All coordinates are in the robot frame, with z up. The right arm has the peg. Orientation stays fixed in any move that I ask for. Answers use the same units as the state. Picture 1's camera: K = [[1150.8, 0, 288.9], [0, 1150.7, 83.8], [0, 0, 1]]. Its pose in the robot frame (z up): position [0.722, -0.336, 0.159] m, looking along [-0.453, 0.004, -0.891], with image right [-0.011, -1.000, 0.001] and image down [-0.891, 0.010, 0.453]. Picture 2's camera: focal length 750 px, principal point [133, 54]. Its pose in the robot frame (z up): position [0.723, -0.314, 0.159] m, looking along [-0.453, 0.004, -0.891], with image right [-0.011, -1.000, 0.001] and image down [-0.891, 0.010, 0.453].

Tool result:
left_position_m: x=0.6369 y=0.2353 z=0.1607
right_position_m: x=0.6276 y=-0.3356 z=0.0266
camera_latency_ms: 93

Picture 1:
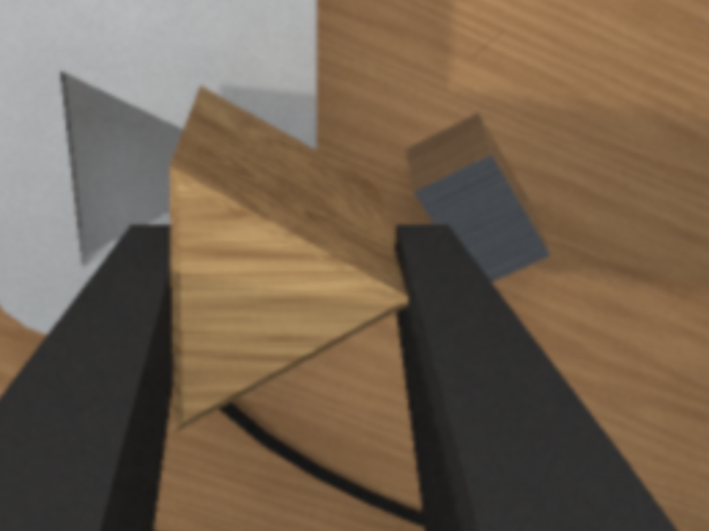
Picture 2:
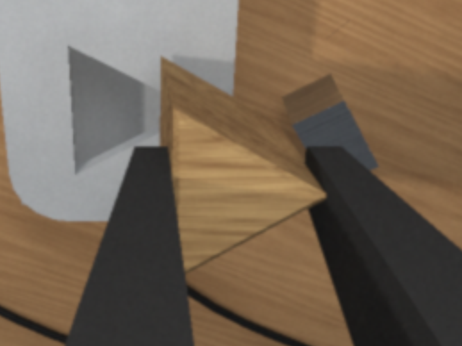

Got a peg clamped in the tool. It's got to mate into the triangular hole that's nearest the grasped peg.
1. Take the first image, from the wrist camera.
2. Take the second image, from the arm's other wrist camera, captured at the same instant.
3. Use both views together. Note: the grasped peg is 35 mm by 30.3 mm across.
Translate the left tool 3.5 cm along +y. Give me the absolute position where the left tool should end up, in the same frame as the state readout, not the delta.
x=0.6369 y=0.2703 z=0.1607
